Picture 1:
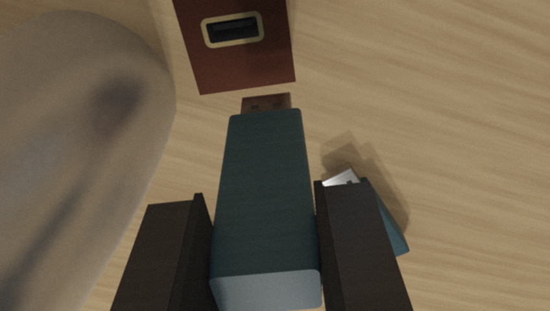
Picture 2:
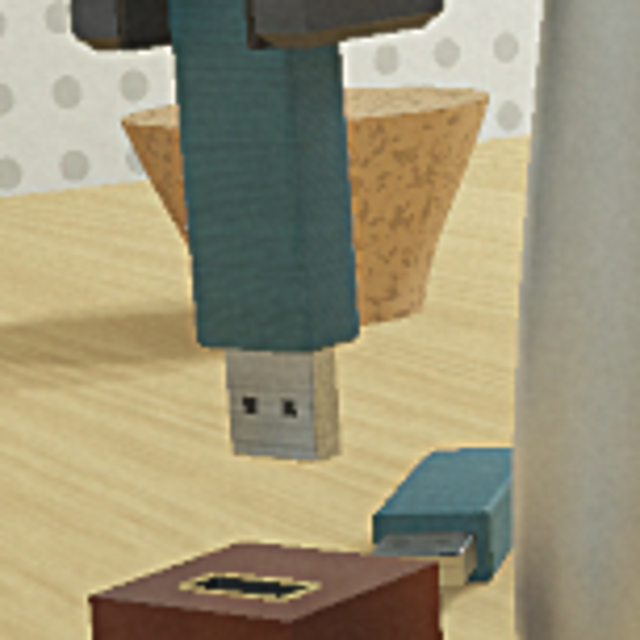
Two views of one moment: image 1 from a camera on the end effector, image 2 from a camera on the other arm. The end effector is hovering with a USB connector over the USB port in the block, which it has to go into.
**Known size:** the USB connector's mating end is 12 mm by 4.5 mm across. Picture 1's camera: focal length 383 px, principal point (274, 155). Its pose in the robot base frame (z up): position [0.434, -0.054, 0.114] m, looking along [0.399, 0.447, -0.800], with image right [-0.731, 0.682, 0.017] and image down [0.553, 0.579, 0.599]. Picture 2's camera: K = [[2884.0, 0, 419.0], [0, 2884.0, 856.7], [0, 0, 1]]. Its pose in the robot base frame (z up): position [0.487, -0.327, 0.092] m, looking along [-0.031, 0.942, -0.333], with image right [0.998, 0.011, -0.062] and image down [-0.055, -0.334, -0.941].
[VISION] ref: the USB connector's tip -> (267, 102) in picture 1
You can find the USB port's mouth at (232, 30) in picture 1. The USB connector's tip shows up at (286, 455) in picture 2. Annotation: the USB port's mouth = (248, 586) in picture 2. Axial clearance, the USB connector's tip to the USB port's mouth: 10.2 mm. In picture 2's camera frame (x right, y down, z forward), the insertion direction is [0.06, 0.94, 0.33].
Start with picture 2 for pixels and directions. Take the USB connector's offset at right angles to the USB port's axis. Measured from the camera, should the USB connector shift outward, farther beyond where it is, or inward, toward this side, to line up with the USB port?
Inward
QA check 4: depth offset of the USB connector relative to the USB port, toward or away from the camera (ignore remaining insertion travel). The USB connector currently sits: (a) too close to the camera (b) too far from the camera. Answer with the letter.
b
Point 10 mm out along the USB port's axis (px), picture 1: (229, 45)
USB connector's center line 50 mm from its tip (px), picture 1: (267, 273)
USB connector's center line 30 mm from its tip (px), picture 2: (265, 170)
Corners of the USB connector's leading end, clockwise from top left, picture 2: (230, 455), (257, 447), (343, 455), (317, 463)
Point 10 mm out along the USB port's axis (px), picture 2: (240, 491)
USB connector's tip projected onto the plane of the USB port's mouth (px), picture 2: (294, 547)
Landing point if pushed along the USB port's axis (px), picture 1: (267, 83)
